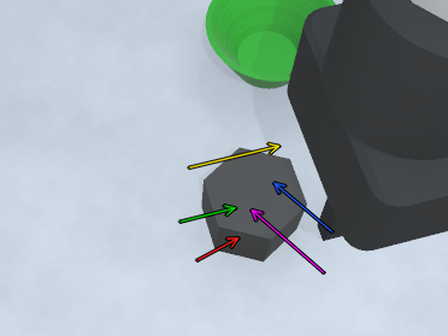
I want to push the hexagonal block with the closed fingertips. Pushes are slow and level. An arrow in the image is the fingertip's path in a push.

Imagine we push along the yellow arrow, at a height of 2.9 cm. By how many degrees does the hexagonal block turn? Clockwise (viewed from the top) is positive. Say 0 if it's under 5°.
22
